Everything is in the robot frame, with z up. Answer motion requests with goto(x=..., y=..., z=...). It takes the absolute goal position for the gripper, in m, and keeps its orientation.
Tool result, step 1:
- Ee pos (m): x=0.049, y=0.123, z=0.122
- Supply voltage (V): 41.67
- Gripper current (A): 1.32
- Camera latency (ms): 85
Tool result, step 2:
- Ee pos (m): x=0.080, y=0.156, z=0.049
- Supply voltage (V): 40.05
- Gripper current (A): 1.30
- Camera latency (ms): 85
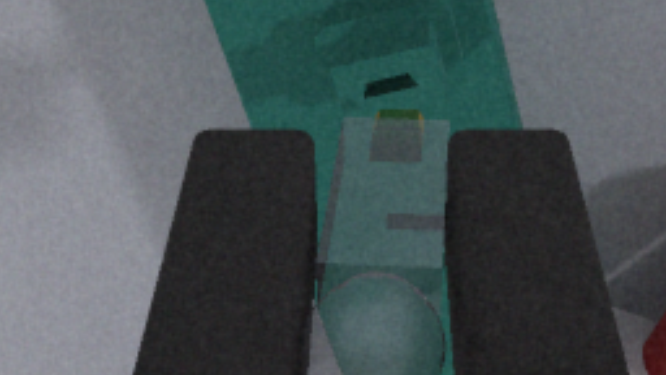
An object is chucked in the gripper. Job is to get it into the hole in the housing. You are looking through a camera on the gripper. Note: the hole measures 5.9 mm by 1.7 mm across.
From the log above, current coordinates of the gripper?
x=0.080, y=0.156, z=0.049

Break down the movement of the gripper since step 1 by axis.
x=0.031, y=0.033, z=-0.073
